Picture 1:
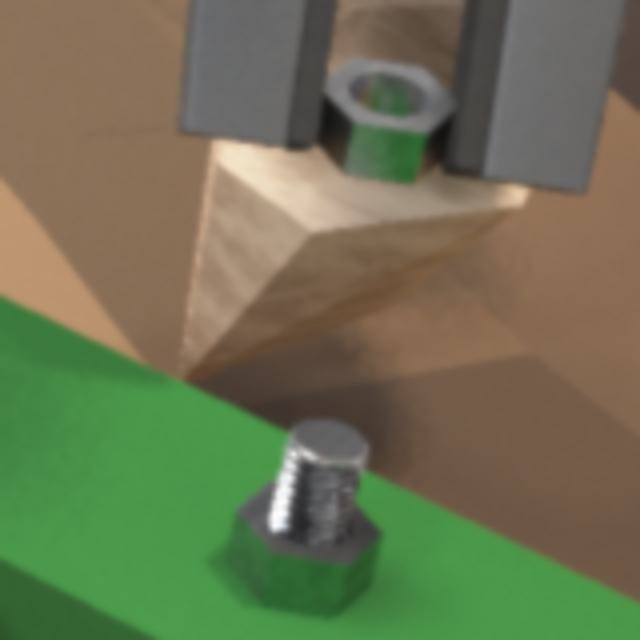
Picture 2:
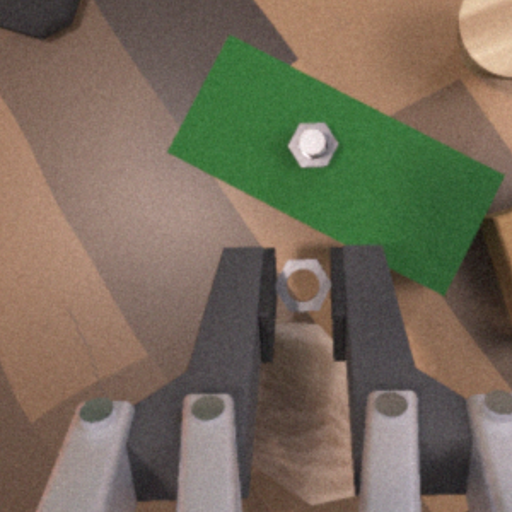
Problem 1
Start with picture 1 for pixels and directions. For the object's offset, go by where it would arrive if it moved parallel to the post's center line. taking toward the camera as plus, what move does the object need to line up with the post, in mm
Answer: +29.2 mm
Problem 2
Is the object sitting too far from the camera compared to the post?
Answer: Yes
